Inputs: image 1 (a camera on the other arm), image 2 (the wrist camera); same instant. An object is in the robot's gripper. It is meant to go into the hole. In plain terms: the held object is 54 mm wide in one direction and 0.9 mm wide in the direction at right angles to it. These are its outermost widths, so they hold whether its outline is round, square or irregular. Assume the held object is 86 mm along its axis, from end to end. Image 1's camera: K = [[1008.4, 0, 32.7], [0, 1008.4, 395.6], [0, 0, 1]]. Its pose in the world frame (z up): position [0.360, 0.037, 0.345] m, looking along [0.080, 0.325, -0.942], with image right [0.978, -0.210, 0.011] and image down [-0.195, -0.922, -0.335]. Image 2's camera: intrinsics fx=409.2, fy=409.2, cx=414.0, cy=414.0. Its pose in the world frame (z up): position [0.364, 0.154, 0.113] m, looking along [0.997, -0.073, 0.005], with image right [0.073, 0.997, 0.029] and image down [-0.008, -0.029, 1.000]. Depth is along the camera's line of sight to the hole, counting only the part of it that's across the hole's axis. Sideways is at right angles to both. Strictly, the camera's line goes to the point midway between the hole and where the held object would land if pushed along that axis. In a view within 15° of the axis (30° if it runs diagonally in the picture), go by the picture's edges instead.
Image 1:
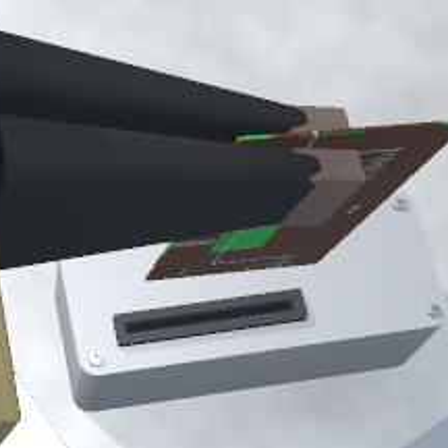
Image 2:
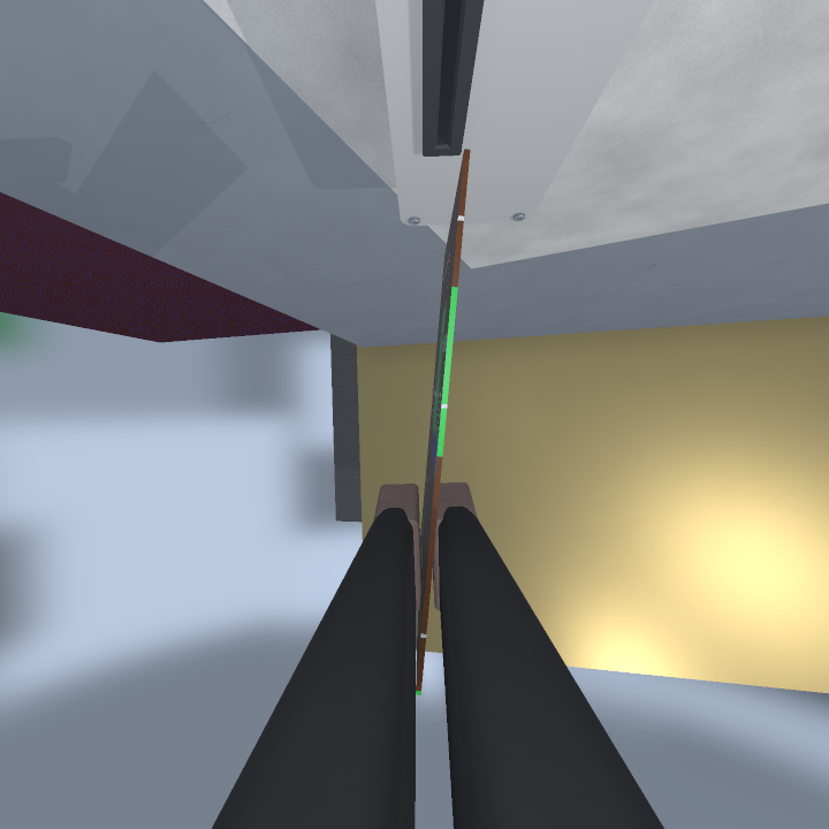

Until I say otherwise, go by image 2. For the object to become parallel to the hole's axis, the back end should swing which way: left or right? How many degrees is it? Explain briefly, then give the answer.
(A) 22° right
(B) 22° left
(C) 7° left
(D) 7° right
Tip at [453, 217]
50 mm back along its center line: [433, 452]
If it were straight, that would be at [460, 456]
The difference has a component of 27.9 px left
At about 4.63 px/mm, that's 27.9 / 4.63 = 6.0 mm
Its back end leans asin(6.0 / 50) = 7° that way, so its tip points right
Answer: D

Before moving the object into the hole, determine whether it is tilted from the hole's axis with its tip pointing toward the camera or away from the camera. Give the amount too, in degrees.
5° toward

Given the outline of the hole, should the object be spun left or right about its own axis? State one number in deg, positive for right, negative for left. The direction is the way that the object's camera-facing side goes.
0

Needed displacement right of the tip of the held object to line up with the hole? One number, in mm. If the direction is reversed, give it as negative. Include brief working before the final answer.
Tip at [453, 217], hole at [449, 59]
Gap along the axis ≈ 32.5 mm
Pushed straight in, it lands at [449, 61]
Its miss has a component of 0.1 px left
Scale that way ≈ 4.85 px/mm
Offset = 0.1 / 4.85 = 0.0 mm
Answer: 0.0
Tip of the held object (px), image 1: [231, 271]
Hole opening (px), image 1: [210, 316]
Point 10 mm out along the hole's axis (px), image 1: [216, 303]
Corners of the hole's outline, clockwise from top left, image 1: [126, 323], [292, 300], [294, 308], [128, 332]
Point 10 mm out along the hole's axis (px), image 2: [450, 108]
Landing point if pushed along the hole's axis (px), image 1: [212, 315]

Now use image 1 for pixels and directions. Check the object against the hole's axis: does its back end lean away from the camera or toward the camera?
Toward

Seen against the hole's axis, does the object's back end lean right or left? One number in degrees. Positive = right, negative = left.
8

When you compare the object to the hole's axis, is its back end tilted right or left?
Right
